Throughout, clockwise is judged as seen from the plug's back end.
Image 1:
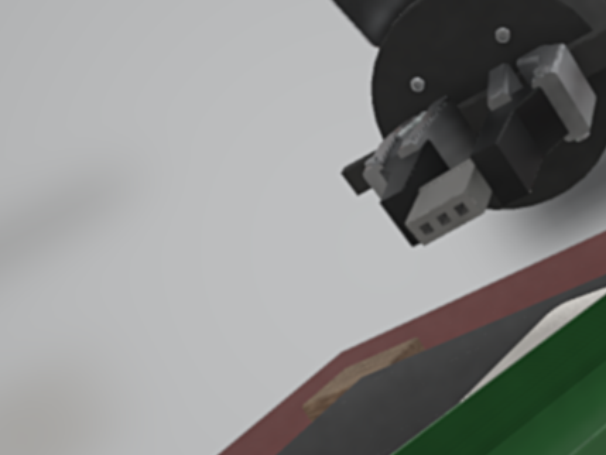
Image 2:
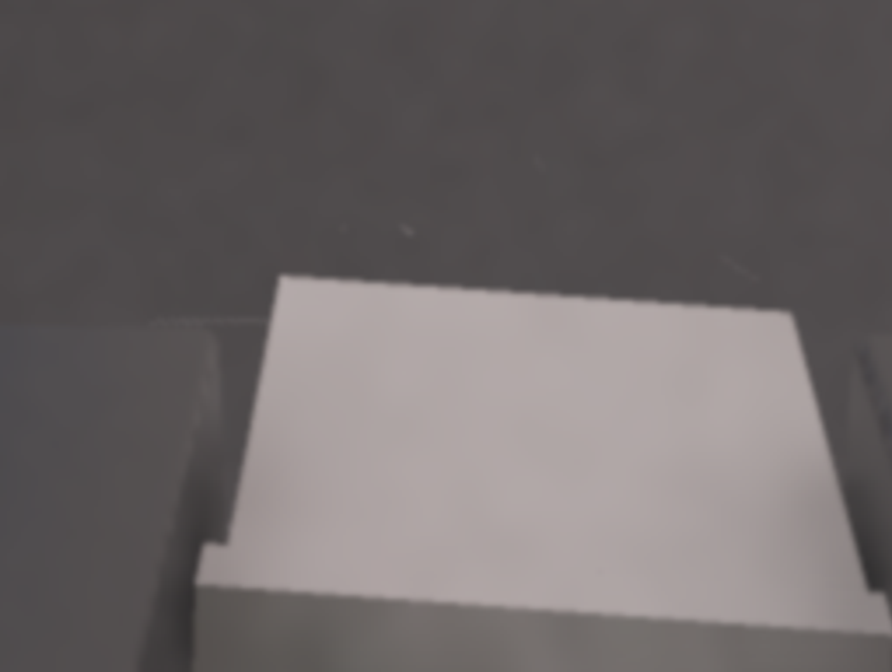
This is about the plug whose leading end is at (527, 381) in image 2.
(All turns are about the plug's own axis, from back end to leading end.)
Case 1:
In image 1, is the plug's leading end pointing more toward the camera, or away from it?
Toward
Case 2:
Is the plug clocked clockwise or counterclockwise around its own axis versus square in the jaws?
Clockwise
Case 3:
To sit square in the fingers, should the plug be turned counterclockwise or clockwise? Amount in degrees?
Counterclockwise, 4 deg
